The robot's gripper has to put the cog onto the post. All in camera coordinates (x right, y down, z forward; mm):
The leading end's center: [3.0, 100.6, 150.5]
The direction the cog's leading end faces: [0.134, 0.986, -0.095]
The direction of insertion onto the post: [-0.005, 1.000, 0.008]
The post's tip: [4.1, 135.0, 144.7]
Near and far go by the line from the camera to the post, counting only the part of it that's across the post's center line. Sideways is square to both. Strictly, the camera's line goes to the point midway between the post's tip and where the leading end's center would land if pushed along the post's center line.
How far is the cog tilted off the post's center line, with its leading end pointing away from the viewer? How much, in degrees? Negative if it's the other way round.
-6
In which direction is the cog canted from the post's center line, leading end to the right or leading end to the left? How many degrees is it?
Right, 8 degrees
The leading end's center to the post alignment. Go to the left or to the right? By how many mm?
Right, 1 mm
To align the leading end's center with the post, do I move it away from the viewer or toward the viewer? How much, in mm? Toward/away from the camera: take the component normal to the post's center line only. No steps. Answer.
Toward, 6 mm
